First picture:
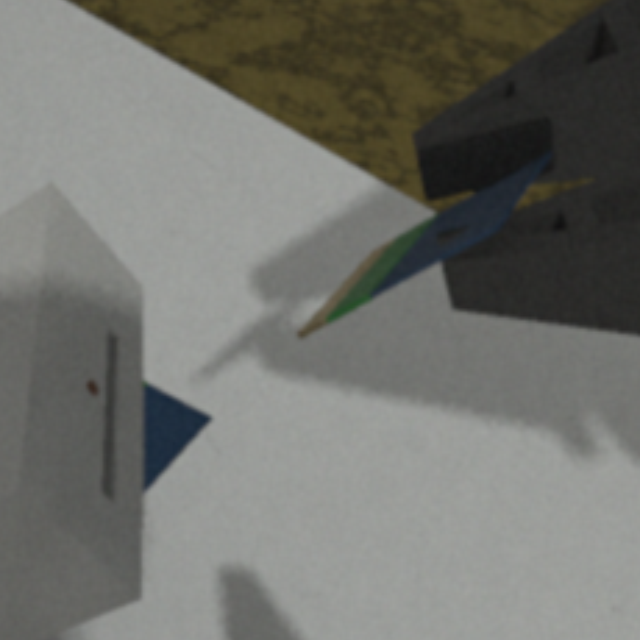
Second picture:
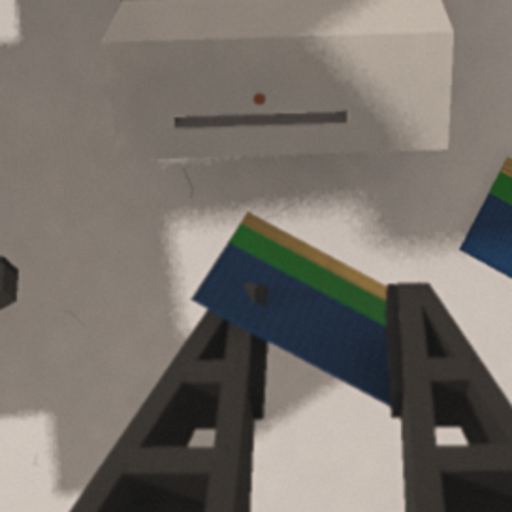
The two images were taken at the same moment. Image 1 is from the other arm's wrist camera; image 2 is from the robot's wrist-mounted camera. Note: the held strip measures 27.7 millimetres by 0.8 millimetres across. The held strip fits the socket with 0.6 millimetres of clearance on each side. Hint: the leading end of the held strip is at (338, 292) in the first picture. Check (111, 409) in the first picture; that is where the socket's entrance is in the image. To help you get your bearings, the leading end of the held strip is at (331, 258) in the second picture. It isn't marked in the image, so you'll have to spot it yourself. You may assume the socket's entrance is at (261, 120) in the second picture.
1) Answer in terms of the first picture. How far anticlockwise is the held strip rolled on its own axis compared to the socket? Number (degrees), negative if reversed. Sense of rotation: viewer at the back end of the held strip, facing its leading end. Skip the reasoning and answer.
-27

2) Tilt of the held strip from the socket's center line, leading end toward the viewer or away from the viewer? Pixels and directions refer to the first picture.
Away

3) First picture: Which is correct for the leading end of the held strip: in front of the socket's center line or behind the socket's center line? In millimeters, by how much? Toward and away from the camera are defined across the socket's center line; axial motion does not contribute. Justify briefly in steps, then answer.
The first picture: leading end at (338, 292), socket at (111, 409)
The second picture: leading end at (331, 258), socket at (261, 120)
Let g be the gap along the axis, d the offset away from the first picture's camera, and s the offset downward in the first picture
s ≈ -0.1 mm
In the first picture it looks 31.2 mm out along the axis: 0.91 g + 0.41 d = 31.2
In the second picture it looks 11.8 mm across the axis (right is positive): 0.88 d - 0.48 s = 11.8
Solving: g = 28.3 mm, d = 13.4 mm
Answer: 13.4 mm behind

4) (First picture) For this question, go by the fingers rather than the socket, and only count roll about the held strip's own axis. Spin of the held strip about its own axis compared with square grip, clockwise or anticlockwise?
Clockwise
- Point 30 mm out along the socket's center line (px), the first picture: (331, 296)
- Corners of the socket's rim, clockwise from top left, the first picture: (109, 328), (118, 338), (114, 501), (103, 491)
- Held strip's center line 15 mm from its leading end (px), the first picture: (444, 232)
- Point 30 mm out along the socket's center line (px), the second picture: (251, 223)
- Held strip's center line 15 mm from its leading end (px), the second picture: (311, 310)
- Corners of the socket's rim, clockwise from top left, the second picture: (173, 117), (347, 112), (347, 123), (175, 128)
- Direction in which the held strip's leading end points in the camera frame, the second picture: [0.16, -0.30, 0.94]
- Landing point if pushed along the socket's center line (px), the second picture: (326, 159)
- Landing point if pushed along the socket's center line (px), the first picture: (148, 389)

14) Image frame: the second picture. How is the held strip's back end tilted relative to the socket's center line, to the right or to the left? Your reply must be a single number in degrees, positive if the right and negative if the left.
-12

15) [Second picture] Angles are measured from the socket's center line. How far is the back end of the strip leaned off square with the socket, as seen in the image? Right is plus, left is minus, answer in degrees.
-12°
